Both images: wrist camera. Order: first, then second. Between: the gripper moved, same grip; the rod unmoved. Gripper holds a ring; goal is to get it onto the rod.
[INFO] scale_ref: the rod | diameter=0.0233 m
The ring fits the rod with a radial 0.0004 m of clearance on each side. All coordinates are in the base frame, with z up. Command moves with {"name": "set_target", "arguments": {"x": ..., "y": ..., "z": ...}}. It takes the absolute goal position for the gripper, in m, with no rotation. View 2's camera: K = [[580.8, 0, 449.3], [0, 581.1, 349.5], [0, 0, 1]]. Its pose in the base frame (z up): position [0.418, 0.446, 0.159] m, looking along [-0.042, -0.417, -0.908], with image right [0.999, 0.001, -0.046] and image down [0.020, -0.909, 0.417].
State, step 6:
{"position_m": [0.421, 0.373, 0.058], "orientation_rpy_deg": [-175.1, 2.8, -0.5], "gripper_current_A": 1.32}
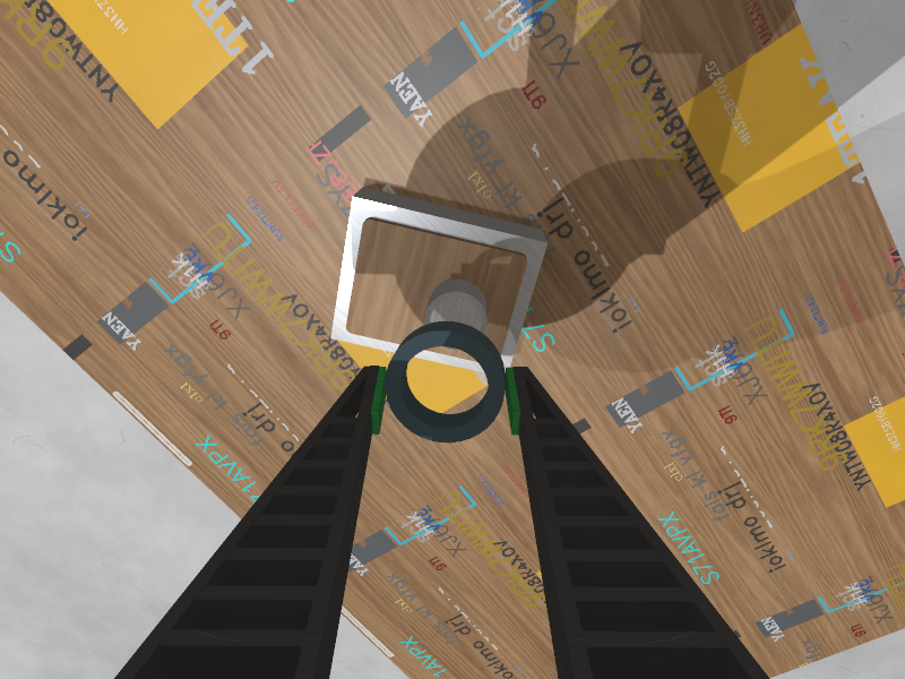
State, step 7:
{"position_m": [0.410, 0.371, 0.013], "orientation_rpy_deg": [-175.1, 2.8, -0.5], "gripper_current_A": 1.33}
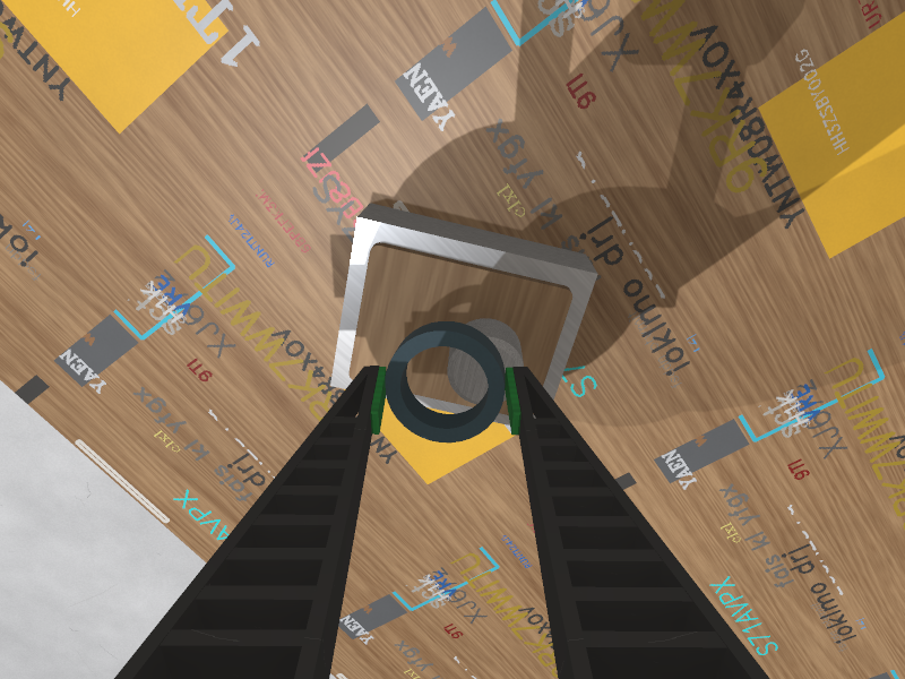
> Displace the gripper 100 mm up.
{"name": "set_target", "arguments": {"x": 0.410, "y": 0.371, "z": 0.113}}
